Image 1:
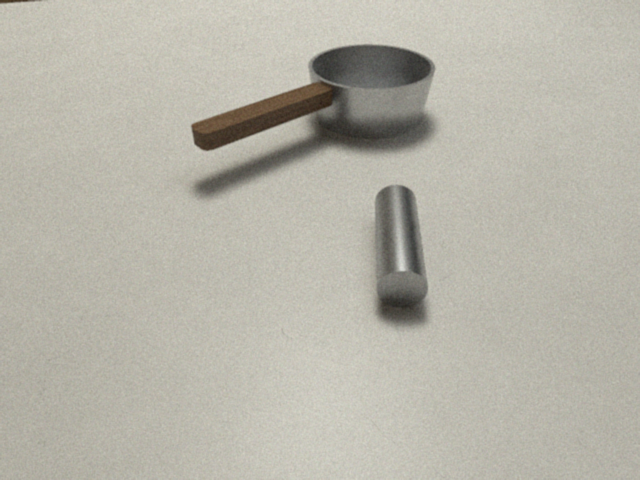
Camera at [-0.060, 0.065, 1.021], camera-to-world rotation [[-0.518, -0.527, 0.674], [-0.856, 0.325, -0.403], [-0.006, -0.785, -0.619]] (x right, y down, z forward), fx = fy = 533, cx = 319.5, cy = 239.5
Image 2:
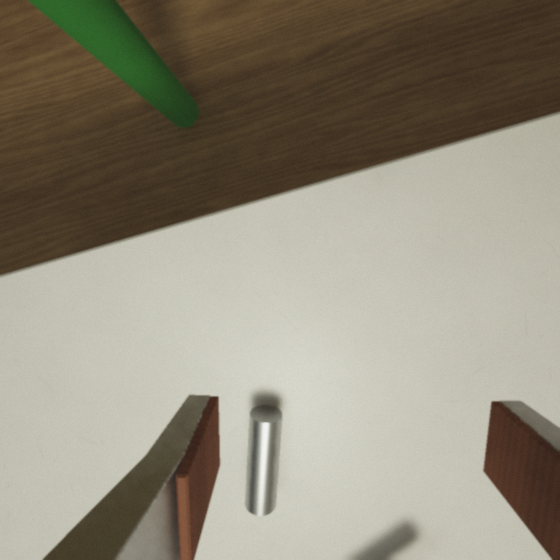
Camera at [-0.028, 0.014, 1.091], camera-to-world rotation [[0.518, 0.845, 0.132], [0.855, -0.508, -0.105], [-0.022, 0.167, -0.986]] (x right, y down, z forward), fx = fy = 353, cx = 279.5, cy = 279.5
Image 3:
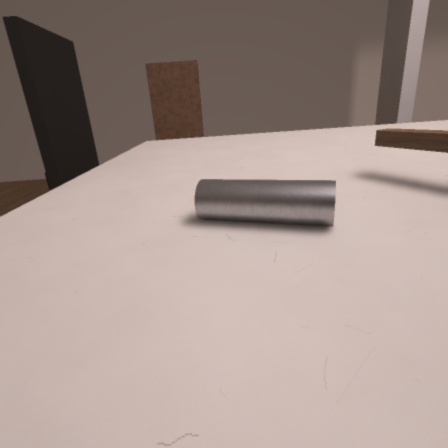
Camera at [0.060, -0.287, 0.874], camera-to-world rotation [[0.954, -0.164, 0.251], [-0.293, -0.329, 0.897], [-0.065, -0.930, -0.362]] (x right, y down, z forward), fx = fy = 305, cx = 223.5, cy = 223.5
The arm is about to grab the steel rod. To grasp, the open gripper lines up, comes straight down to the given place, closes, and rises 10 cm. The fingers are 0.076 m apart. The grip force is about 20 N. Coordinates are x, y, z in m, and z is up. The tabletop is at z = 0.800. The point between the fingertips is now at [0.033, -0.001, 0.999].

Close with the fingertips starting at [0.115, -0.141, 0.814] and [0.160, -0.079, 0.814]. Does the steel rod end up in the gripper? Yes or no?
Yes
